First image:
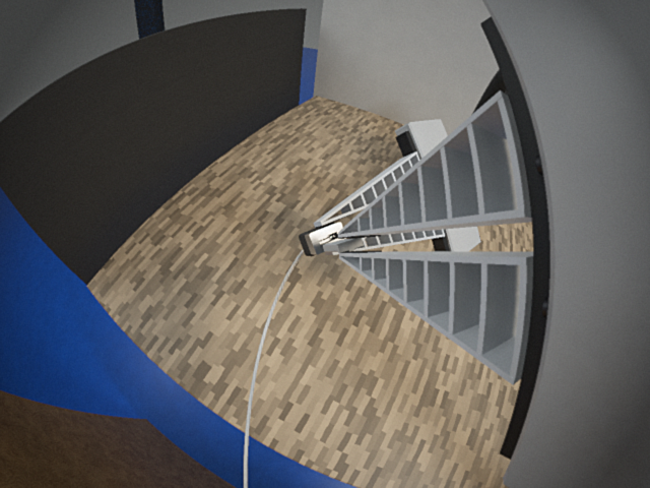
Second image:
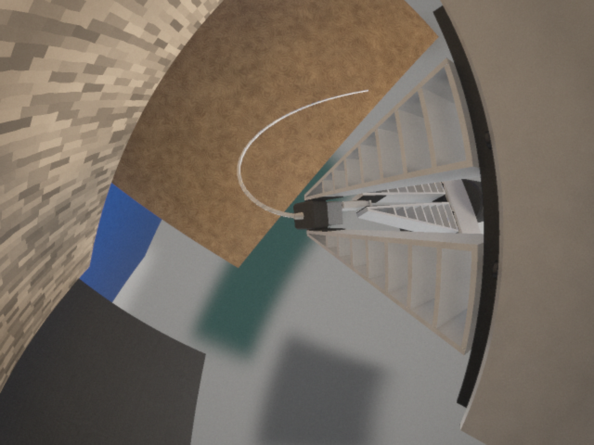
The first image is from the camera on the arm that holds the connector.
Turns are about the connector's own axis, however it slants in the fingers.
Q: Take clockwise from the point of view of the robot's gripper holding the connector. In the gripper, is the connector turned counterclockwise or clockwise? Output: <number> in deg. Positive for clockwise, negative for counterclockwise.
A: -13
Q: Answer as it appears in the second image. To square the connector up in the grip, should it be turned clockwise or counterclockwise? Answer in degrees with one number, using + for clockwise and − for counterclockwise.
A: -13
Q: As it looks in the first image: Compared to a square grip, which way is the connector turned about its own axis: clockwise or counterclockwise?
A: Counterclockwise
